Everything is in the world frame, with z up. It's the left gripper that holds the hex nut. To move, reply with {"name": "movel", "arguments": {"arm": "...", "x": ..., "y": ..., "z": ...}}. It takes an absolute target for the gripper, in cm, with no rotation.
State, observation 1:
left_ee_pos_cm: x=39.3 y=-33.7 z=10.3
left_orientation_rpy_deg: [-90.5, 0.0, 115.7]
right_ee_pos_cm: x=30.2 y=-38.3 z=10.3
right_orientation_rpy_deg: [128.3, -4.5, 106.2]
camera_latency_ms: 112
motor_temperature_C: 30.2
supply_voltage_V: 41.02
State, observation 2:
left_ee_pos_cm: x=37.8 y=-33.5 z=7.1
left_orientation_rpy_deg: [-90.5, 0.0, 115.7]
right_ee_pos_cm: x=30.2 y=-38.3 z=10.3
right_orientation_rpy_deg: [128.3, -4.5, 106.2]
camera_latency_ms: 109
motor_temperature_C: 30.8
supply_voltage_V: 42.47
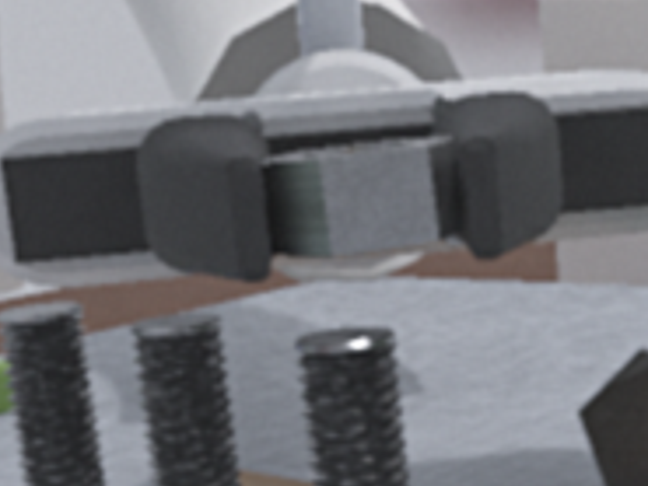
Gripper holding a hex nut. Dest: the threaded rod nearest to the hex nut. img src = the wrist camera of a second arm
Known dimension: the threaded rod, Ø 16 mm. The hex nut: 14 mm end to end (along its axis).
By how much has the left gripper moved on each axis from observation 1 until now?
x=-1.5 y=0.2 z=-3.2

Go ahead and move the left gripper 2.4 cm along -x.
{"name": "movel", "arguments": {"arm": "left", "x": 35.4, "y": -33.5, "z": 7.1}}
